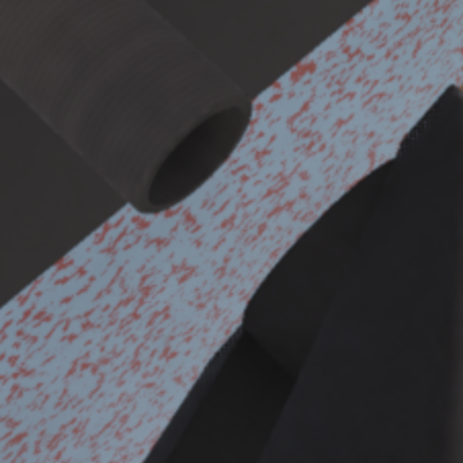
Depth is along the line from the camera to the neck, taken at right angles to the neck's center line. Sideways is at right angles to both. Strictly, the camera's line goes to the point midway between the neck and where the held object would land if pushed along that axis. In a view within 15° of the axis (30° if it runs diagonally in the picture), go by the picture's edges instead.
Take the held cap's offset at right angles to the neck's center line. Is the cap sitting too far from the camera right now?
Yes
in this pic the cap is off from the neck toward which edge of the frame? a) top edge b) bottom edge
a
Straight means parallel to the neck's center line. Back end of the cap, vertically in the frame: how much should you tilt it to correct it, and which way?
2°, up
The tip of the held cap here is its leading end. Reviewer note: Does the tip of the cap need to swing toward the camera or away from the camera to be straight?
The tip needs to swing 4° away from the camera.
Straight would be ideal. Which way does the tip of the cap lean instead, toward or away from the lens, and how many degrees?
Toward the lens, 4°
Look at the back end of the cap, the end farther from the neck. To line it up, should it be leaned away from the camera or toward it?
Toward it
